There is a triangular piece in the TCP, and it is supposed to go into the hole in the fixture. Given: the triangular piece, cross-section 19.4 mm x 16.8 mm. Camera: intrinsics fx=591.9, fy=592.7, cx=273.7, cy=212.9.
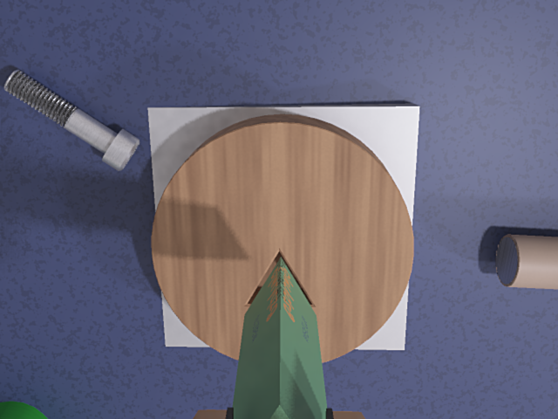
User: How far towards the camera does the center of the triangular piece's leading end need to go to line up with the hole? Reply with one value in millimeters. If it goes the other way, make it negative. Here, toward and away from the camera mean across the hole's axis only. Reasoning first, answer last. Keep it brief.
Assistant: Tip at (280, 296), hole at (279, 287)
Gap along the axis ≈ 33.0 mm
Pushed straight in, it lands at (284, 251)
Its miss has a component of 36.6 px towards the camera
Scale that way ≈ 2.86 px/mm
Offset = 36.6 / 2.86 = 12.8 mm
So: -12.8

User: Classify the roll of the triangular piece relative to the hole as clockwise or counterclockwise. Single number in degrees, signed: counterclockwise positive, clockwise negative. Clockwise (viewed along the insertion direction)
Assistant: -1

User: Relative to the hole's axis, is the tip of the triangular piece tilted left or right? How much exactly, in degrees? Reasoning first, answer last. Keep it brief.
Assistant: Tip at (280, 296)
50 mm back along its center line: (279, 412)
If it were straight, that would be at (270, 412)
The difference has a component of 9.1 px right
At about 5.36 px/mm, that's 9.1 / 5.36 = 1.7 mm
Its back end leans asin(1.7 / 50) = 2° that way, so its tip points left
So: 2 degrees left

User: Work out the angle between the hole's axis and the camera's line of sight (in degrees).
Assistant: 25

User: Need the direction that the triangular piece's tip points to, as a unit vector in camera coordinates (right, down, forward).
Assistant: [0.01, -0.30, 0.95]

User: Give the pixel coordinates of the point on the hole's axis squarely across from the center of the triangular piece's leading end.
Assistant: (274, 338)

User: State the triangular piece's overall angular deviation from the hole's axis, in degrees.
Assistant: 2
